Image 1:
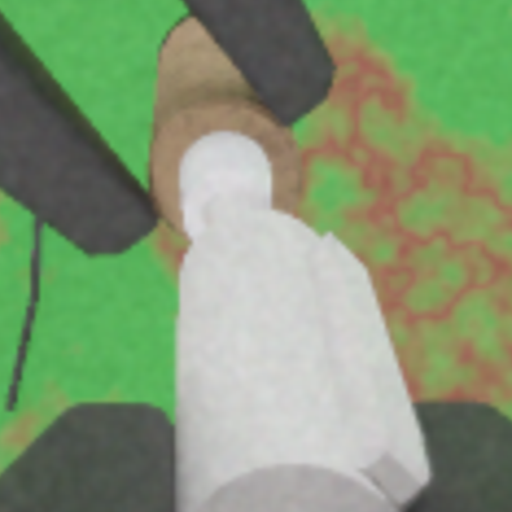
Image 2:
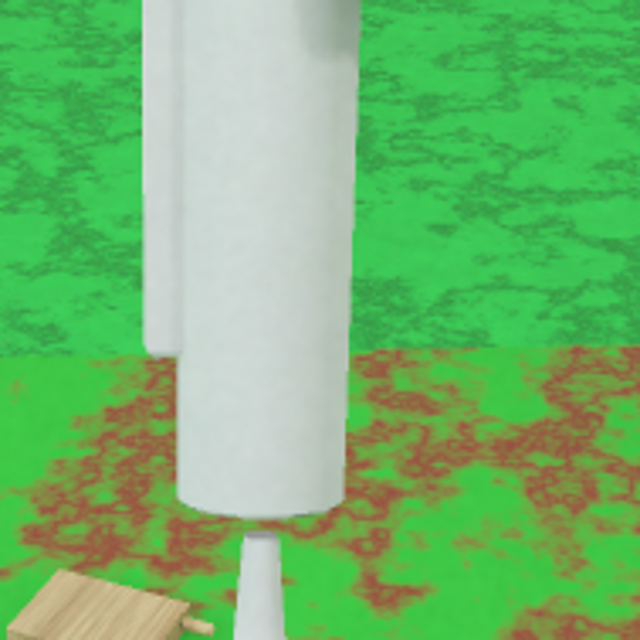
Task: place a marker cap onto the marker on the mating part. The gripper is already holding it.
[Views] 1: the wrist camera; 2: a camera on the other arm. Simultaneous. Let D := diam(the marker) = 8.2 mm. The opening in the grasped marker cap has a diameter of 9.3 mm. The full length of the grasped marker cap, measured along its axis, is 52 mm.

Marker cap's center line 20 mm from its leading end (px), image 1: [267, 368]
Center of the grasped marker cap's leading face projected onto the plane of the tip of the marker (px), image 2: [259, 522]
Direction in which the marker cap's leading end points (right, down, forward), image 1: [0.02, -0.17, 0.98]
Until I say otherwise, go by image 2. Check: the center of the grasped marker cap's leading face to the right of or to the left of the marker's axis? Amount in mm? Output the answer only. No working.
0.1 mm left
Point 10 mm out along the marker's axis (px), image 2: [263, 394]
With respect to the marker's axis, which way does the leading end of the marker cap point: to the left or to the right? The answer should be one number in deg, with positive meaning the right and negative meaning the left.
0
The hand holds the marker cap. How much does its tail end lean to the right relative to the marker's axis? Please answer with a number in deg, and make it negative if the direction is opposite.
0
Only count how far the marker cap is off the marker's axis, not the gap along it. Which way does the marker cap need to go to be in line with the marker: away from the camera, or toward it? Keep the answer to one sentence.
It needs to go toward the camera.
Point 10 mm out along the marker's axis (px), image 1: [233, 278]
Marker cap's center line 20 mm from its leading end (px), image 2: [265, 214]
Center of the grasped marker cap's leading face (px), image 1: [257, 284]
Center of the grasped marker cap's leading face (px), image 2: [260, 499]
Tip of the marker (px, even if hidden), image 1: [230, 243]
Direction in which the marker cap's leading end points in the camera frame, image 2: [0.00, 0.95, 0.31]
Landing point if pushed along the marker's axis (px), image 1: [256, 278]
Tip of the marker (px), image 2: [261, 535]
